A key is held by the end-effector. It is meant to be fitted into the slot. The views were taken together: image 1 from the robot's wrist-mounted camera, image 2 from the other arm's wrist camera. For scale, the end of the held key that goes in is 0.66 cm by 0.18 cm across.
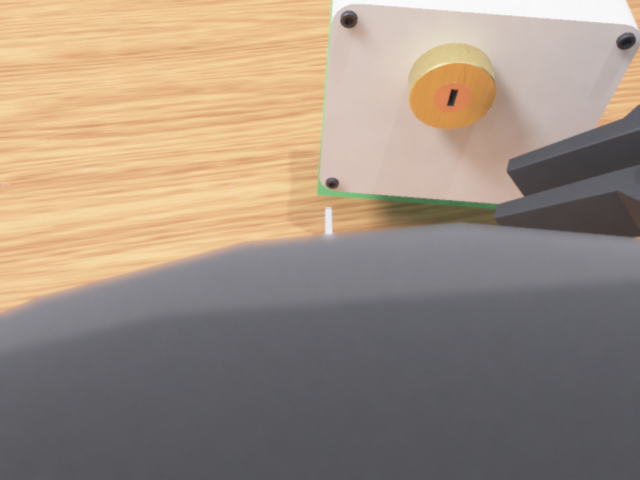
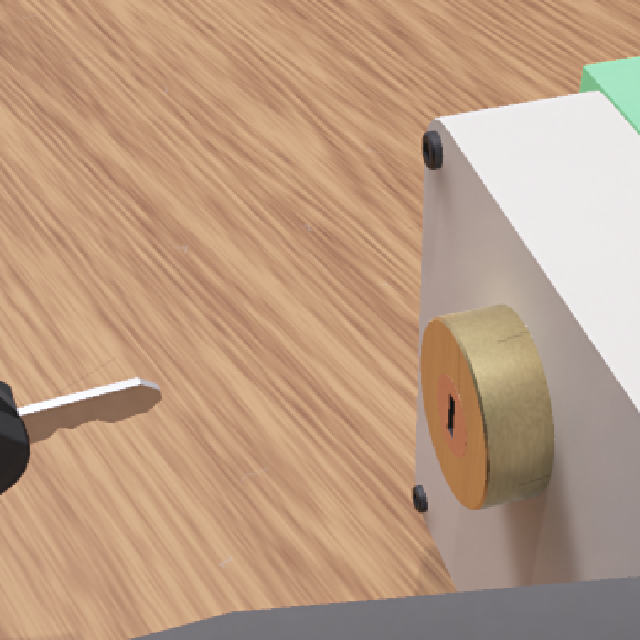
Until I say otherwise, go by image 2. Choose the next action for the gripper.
Swing the key's tail end 2.9° up in the image and 2.2° farther from the camera, pivoting on its tip. Turn it 2.7° clockwise, as seen from its tail end. Shift the key 13.2 mm down in the image and 40.2 mm closer to the camera. Then push it straight in.
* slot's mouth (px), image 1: [452, 97]
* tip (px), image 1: [328, 208]
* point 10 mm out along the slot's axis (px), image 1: [454, 117]
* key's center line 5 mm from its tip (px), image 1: [328, 221]
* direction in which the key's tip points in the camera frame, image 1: [0.00, -0.80, 0.60]
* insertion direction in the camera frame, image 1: [0.06, -0.79, 0.61]
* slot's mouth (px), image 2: [451, 415]
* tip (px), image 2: [159, 391]
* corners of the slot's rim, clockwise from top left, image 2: [449, 391], [455, 402], [453, 439], [447, 428]
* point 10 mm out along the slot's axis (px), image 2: [386, 430]
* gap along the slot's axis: 38.4 mm
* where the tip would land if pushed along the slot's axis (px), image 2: [372, 347]
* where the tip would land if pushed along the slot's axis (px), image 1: [333, 127]

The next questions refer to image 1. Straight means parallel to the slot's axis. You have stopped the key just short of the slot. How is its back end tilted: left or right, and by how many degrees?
Right, 3.4°

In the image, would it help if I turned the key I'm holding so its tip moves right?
Yes

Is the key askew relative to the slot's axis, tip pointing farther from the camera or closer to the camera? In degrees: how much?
1.3° closer
